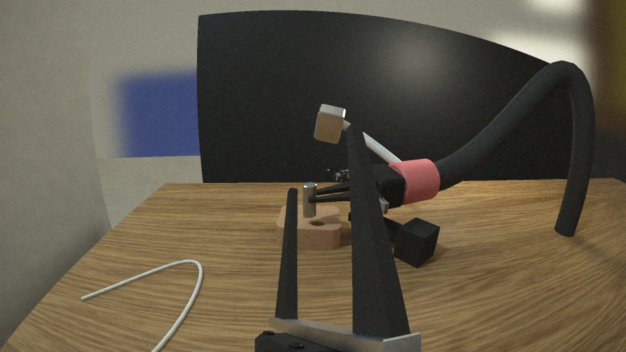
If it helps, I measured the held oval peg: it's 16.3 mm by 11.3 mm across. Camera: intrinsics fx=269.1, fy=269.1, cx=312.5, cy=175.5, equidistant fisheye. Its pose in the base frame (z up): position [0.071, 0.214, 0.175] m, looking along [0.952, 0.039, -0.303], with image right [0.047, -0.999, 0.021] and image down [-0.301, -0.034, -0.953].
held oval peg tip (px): x=309, y=215
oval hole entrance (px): x=317, y=223
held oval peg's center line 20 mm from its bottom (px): x=309, y=201
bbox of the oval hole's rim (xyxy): [310, 221, 324, 225]
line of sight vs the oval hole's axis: 62°
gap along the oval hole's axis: 9.7 mm
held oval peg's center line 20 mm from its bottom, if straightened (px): x=309, y=200
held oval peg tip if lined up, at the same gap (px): x=317, y=216
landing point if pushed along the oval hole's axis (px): x=309, y=223
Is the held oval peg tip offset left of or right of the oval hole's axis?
left
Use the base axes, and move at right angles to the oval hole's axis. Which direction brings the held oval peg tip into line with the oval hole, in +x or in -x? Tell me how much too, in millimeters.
Unclear from this view: probably between 7.0 mm -x and 4.0 mm +x. I'd look again from closer, or from another side.
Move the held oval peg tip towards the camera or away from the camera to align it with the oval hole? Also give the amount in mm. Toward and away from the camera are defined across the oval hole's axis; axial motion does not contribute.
Hard to tell from this view: probably between 5.0 mm towards and 6.0 mm away. A closer look or another angle would help.
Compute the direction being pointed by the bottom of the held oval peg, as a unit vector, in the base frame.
[0.13, 0.00, -0.99]
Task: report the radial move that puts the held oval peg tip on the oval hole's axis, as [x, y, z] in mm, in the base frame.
[-0.1, -9.9, 0.0]
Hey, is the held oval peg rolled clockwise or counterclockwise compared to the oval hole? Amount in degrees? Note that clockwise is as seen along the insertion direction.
Can't tell exactly from this view: somewhere between 10° clockwise and 24° counterclockwise. I'd look again from closer, or from another side.
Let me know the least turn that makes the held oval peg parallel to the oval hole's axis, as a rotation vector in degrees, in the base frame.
[0, 7, 0]
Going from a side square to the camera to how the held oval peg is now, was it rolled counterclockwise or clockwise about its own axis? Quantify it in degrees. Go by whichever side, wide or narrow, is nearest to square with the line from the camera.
Hard to tell from this view: probably between 11° clockwise and 24° counterclockwise. A closer look or another angle would help.
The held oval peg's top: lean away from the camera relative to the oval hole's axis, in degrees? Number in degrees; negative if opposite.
-7
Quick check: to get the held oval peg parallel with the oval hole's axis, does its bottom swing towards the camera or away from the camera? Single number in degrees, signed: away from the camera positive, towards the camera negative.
-7
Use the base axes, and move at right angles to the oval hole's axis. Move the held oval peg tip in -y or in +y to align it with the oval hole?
-y
